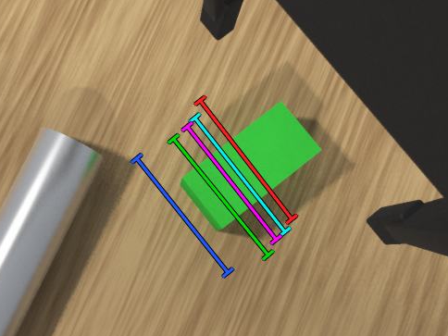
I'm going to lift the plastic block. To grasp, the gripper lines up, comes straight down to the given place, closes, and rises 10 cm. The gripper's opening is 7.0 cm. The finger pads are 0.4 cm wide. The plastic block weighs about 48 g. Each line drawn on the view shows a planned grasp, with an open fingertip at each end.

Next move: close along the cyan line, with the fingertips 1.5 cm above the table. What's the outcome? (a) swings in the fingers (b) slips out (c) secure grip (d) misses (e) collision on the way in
c
